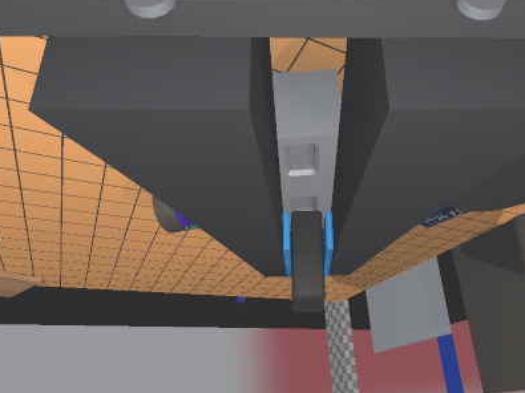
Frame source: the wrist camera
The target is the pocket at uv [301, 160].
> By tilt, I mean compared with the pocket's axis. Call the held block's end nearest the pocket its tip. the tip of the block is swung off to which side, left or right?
right
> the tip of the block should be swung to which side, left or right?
left
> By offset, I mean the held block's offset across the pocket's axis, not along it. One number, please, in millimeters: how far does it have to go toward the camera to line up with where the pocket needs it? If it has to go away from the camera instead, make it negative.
-25.0 mm
